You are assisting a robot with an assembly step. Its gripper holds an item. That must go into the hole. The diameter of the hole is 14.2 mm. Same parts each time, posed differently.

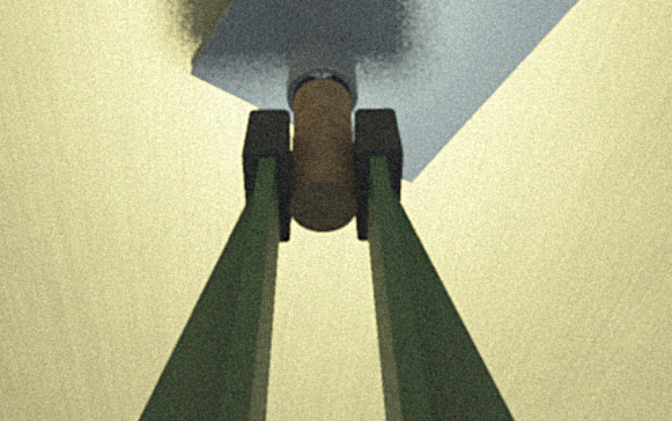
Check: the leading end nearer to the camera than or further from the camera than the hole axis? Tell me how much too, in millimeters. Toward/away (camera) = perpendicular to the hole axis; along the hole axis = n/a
0 mm
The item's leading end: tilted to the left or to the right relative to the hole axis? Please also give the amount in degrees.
0°
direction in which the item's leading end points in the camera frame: [-0.03, -0.64, 0.77]
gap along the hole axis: 2 mm

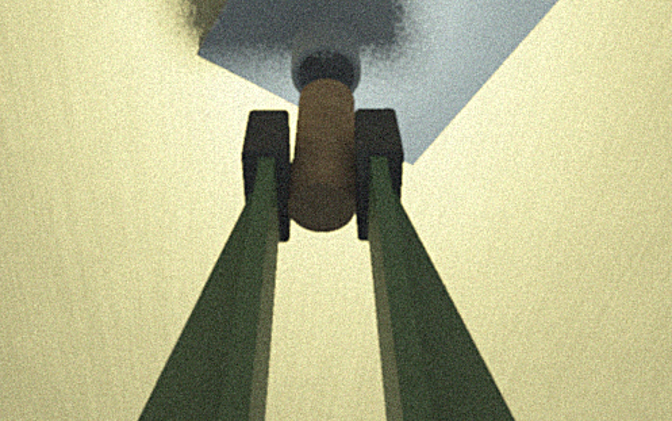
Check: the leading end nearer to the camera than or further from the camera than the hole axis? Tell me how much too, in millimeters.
2 mm further
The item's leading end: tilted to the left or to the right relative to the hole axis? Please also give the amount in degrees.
2° right
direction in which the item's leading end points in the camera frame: [0.01, -0.64, 0.76]
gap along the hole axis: 10 mm

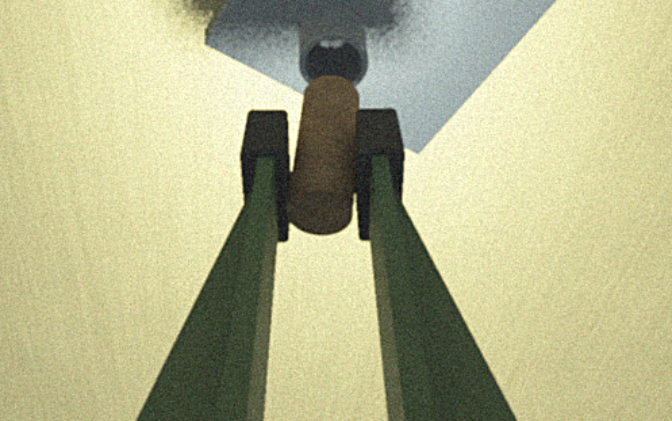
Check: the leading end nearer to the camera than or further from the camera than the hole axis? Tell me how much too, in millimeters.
2 mm further
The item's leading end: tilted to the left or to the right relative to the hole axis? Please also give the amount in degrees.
5° right
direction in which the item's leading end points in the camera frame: [0.05, -0.70, 0.71]
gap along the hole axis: 11 mm

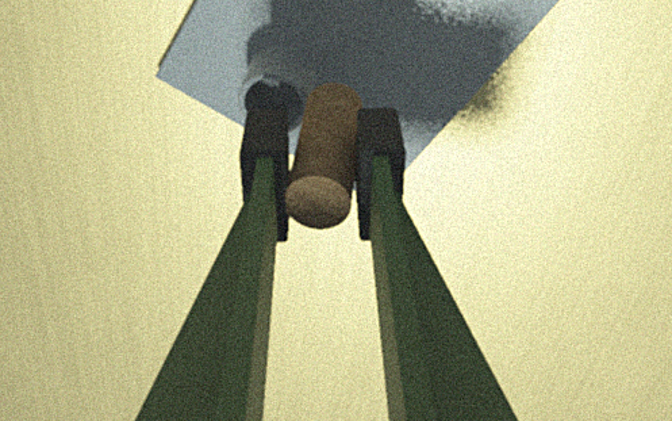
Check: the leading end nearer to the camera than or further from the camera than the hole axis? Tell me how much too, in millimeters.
4 mm nearer
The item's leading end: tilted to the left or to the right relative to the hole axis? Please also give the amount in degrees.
0°
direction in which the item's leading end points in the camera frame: [0.08, -0.59, 0.80]
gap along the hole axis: 1 mm

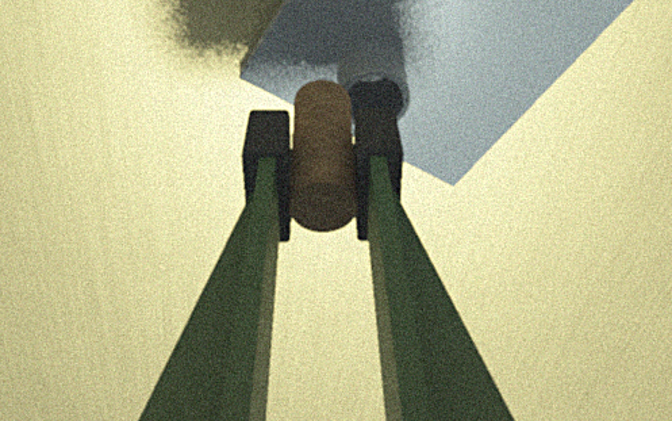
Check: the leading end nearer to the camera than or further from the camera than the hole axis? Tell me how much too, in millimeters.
1 mm nearer
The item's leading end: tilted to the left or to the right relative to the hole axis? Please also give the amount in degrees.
0°
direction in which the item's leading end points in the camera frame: [-0.03, -0.64, 0.77]
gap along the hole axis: 2 mm

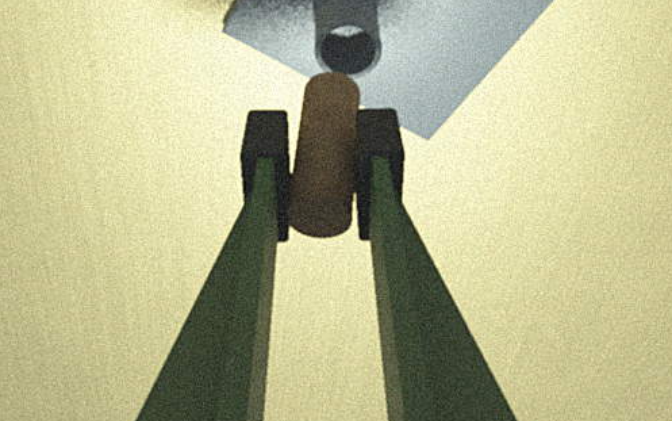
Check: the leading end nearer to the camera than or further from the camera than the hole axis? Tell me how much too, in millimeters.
0 mm
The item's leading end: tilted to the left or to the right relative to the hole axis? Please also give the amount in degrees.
6° right
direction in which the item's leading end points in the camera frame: [0.06, -0.76, 0.65]
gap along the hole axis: 19 mm

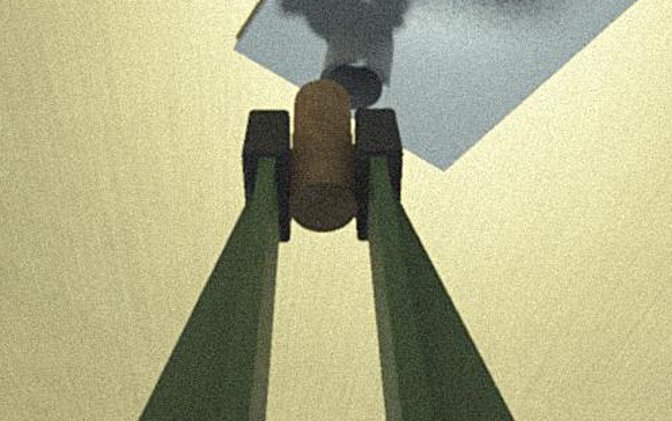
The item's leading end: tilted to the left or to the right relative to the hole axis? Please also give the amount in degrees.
8° left
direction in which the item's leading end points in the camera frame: [-0.03, -0.64, 0.77]
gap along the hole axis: 7 mm

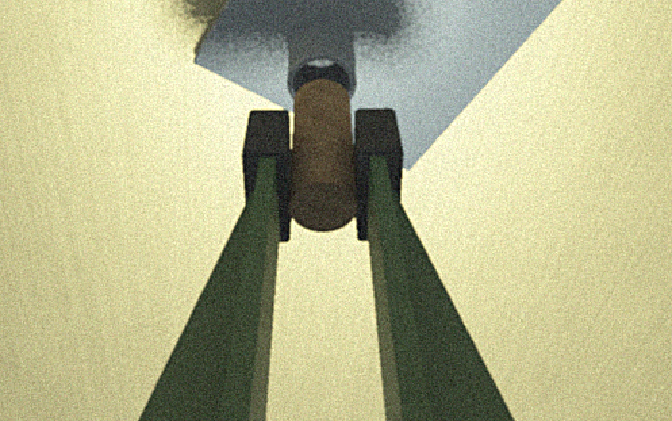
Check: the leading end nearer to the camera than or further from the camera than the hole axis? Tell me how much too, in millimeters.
0 mm
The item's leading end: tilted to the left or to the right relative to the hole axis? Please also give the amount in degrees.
0°
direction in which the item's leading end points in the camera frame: [-0.03, -0.64, 0.77]
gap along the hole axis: 8 mm
